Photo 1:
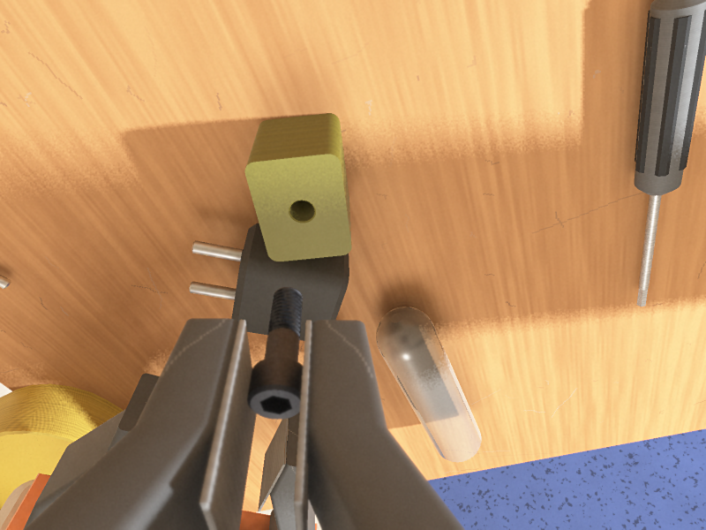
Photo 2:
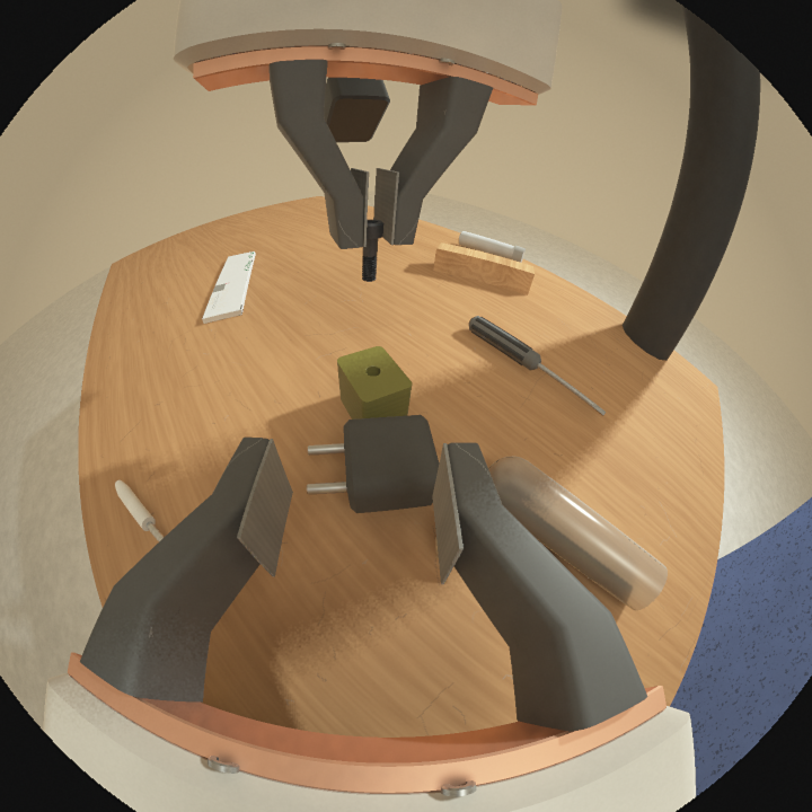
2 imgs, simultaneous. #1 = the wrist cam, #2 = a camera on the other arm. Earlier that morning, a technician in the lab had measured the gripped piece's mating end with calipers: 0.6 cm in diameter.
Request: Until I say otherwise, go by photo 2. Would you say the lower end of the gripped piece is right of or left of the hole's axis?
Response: left

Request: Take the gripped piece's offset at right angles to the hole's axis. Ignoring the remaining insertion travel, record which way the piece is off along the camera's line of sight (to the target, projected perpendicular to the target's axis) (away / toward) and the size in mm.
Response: Away, 7.7 mm
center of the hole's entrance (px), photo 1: (302, 211)
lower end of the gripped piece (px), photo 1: (288, 296)
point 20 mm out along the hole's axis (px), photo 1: (297, 255)
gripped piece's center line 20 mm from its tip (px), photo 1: (278, 380)
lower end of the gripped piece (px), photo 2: (369, 279)
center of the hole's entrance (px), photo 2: (373, 370)
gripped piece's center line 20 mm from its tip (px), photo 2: (370, 232)
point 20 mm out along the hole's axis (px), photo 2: (373, 336)
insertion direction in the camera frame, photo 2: [-0.09, 0.67, 0.74]
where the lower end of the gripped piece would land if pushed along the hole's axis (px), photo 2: (367, 360)
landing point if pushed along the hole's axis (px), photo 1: (300, 186)

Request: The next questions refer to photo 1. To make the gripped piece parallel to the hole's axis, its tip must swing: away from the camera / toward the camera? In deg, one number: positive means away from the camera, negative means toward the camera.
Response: 0.2
